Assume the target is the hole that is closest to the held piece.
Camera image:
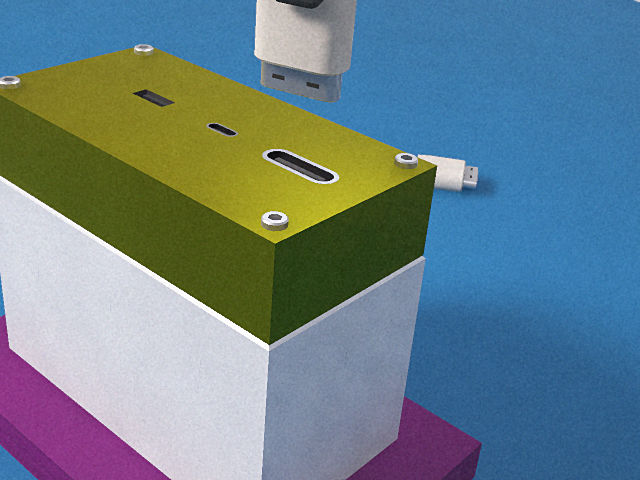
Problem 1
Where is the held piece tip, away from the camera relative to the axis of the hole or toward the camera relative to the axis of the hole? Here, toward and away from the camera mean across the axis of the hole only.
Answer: Toward

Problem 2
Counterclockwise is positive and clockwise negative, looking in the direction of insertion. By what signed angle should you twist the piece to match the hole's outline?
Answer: -16.0°

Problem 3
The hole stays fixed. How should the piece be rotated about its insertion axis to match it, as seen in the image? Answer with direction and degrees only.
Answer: clockwise 16.0 degrees

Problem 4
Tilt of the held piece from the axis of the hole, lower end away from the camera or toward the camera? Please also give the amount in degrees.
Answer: Toward, 0.1°

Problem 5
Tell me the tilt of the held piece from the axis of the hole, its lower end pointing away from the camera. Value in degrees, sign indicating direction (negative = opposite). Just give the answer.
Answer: -0.1

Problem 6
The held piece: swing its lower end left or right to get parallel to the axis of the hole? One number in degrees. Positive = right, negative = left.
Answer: 0.1

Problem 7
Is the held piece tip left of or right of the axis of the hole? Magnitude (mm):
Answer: Left, 1.2 mm

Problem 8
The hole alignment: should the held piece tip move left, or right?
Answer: Right

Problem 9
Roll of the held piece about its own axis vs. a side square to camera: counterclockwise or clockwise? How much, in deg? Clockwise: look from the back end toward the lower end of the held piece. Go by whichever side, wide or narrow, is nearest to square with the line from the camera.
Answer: Clockwise, 25.4°
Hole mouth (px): [300, 165]
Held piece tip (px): [299, 91]
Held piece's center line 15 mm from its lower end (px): [304, 25]
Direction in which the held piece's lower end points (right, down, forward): [-0.08, 0.86, 0.50]
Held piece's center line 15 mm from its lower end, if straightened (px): [304, 25]
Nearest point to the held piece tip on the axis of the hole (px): [305, 89]
